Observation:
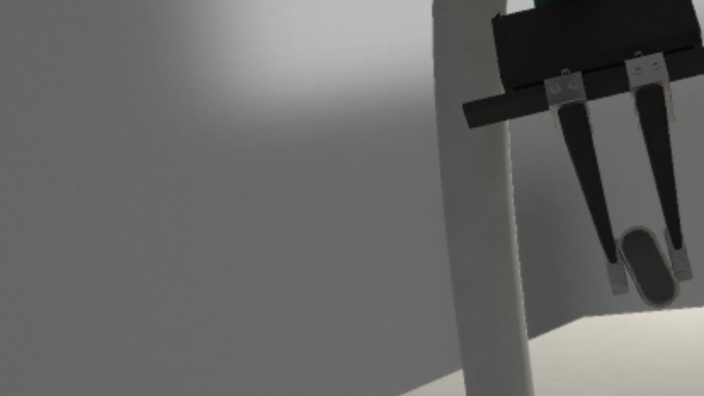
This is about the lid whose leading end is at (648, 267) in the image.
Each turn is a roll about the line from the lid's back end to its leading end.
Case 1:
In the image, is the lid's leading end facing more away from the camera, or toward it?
Toward
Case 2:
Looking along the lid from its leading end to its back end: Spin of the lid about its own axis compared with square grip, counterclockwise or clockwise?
Counterclockwise
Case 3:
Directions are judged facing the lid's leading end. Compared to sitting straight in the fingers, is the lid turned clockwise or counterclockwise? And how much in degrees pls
Counterclockwise, 14 degrees
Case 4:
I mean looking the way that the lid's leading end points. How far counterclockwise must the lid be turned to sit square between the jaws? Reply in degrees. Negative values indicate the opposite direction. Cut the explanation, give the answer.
14
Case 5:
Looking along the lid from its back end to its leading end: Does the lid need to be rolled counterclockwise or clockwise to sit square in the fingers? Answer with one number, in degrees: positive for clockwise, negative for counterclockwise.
-14
